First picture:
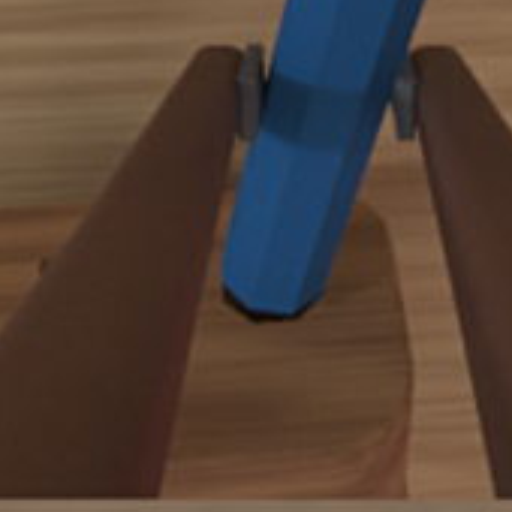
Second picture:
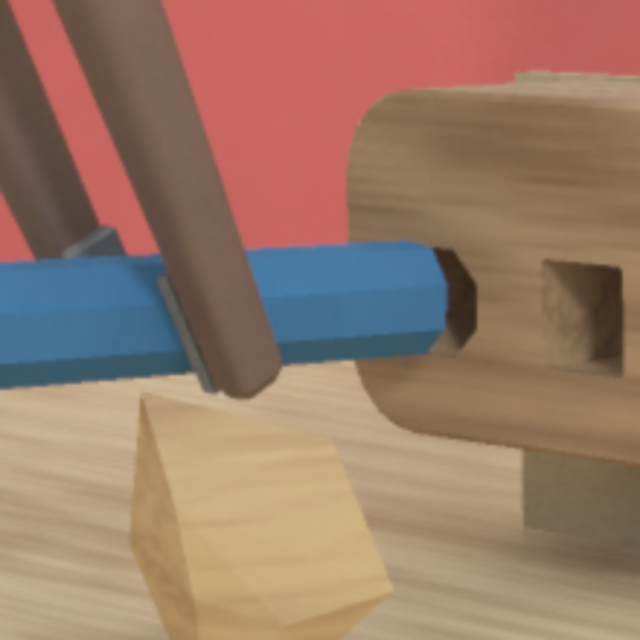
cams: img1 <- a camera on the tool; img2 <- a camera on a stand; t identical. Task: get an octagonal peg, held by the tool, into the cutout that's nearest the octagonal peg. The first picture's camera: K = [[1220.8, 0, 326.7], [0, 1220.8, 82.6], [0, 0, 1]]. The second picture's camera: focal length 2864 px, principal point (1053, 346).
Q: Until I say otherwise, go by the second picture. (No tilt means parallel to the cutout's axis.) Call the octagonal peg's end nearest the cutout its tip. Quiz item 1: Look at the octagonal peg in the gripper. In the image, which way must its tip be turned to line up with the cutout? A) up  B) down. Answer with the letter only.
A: A
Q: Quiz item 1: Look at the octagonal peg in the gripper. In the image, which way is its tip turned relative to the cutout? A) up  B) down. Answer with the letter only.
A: B
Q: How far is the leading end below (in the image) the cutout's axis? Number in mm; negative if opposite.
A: -1.0
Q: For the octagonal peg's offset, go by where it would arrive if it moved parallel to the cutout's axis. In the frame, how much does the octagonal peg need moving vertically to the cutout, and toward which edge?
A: 1.0 mm, toward the bottom edge
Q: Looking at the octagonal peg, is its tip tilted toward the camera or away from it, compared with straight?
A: toward
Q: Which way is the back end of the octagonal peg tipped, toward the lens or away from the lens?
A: Away from the lens
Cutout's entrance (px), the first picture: (272, 280)
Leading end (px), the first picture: (272, 269)
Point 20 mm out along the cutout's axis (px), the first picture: (266, 183)
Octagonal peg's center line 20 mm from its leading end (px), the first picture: (301, 172)
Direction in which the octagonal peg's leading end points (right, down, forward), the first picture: [-0.21, 0.71, 0.67]
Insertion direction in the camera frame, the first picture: [0.00, 0.73, 0.68]
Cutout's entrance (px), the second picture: (438, 301)
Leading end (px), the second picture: (417, 297)
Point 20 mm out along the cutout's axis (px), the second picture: (319, 318)
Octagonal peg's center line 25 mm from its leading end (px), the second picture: (238, 309)
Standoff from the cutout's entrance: 3.5 mm
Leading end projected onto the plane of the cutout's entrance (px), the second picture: (437, 294)
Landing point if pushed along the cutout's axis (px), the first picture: (273, 285)
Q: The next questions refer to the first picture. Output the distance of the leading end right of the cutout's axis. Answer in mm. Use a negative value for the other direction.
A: +0.1
